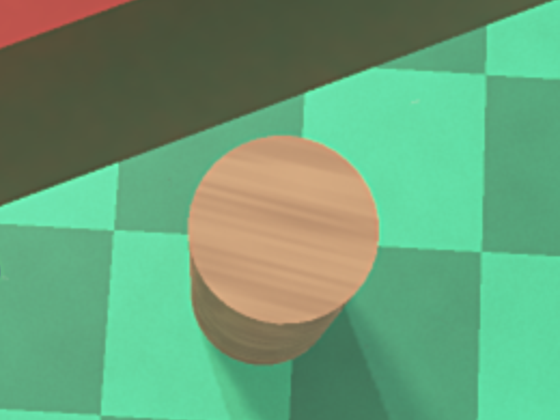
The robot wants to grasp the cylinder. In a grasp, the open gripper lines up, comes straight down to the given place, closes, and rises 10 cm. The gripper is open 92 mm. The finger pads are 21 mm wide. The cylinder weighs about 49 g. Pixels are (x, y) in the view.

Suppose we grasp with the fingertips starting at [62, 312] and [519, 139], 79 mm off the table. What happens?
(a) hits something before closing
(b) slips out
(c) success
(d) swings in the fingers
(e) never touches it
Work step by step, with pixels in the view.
Way in: clear.
The fingers overlap it by 8 mm from their tips.
Width at the pads: 34 mm
Once gripped, the pads press on it head-on.
Weight: about 49 g
Center of mass: [271, 265], 1 mm horizontally from the middle of where it's gripped
The pads can hold that.
Answer: c
